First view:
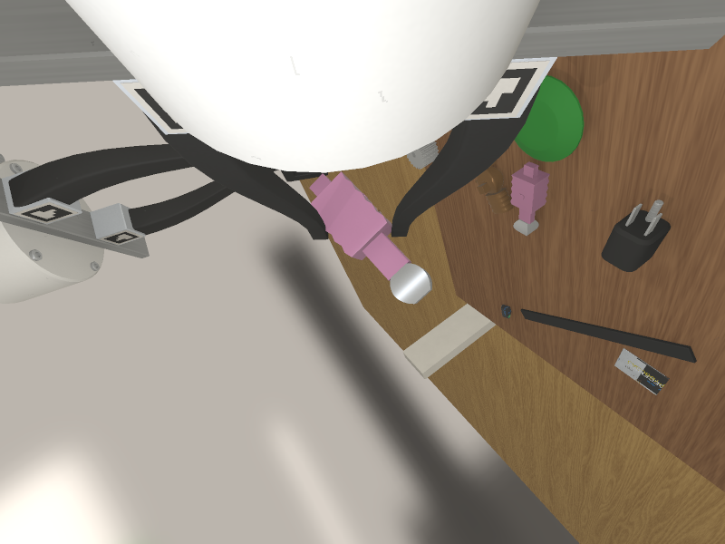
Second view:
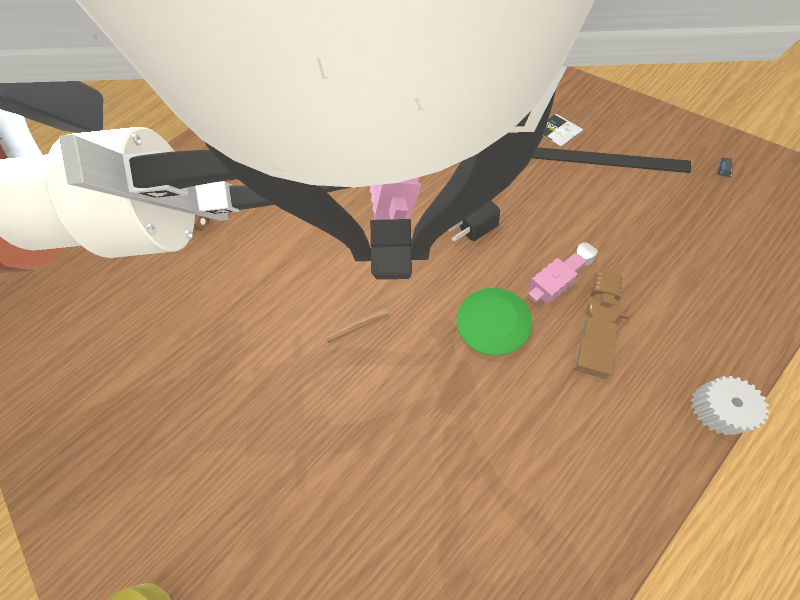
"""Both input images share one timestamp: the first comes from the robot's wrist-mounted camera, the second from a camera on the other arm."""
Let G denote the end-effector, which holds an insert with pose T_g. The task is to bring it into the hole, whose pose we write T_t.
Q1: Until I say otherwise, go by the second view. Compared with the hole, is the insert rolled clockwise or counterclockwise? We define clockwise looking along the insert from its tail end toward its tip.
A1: Counterclockwise
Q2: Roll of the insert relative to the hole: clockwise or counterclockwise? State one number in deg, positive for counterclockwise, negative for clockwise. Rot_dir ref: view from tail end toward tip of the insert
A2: 17
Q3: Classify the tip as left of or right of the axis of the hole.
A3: Right
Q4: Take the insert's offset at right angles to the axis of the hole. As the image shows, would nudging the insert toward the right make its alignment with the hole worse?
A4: Yes
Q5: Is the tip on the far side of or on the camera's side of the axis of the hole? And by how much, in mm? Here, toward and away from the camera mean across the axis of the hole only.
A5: Far side, 5.2 mm
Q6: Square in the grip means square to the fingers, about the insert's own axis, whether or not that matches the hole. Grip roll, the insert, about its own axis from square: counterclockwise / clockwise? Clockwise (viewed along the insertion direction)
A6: Counterclockwise
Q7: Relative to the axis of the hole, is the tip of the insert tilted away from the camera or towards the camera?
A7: Towards
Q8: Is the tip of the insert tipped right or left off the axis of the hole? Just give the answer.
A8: Right
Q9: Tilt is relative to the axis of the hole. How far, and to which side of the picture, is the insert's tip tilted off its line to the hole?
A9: 7° to the right
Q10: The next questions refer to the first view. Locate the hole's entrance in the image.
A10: (305, 171)
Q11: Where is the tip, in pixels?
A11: (318, 182)
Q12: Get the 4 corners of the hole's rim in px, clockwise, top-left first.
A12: (292, 170), (315, 166), (317, 172), (295, 176)
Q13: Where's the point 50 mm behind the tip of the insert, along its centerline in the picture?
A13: (382, 252)
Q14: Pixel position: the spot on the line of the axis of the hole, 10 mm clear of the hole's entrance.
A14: (308, 190)
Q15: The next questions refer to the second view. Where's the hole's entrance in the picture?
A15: (391, 225)
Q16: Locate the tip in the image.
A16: (399, 217)
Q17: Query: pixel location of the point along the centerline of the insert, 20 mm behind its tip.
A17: (394, 189)
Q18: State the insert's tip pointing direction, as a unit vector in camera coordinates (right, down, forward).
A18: [0.14, 0.83, -0.55]
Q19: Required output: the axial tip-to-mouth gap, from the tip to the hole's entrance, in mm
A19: 4.9 mm
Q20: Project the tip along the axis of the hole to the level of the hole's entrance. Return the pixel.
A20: (399, 227)
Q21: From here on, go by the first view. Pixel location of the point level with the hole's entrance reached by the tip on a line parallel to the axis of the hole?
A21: (316, 173)
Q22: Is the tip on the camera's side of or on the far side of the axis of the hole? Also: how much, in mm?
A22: Far side, 3.4 mm
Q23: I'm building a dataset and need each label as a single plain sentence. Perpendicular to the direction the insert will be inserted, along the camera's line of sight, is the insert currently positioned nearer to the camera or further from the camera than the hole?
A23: It is positioned further from the camera.
